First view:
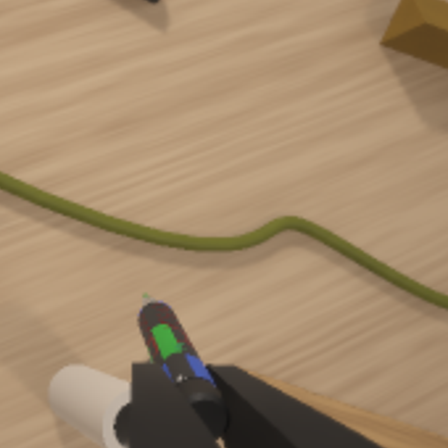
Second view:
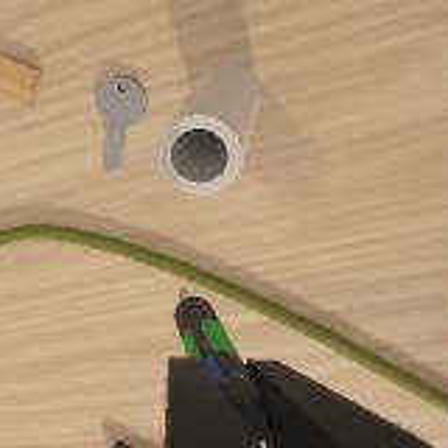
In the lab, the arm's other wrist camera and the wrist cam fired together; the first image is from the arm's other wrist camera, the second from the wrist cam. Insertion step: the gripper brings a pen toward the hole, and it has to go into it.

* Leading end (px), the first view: [145, 295]
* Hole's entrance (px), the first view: [137, 425]
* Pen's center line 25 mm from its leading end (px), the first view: [156, 318]
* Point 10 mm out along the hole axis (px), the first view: [149, 432]
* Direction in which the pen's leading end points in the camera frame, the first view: [0.01, -0.19, 0.98]
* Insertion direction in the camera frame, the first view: [-0.27, 0.07, 0.96]
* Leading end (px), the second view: [182, 289]
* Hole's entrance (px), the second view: [199, 156]
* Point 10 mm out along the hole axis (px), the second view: [193, 168]
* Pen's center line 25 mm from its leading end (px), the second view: [193, 314]
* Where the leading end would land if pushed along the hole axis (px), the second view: [183, 284]
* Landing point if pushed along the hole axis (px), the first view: [141, 295]
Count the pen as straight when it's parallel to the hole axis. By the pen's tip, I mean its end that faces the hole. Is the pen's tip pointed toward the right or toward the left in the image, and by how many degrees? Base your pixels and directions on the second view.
Toward the left, 11°
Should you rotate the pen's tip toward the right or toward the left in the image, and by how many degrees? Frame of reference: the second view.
Toward the right, 11°
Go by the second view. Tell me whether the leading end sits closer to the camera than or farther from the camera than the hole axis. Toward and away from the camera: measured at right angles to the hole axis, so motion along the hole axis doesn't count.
Farther
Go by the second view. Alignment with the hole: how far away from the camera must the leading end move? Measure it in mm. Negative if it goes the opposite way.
-41
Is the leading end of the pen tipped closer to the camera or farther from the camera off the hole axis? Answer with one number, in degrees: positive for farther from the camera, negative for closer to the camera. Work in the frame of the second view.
+19
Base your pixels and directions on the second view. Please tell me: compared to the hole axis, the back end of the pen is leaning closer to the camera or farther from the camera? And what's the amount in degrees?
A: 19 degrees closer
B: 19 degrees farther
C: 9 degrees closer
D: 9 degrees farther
A
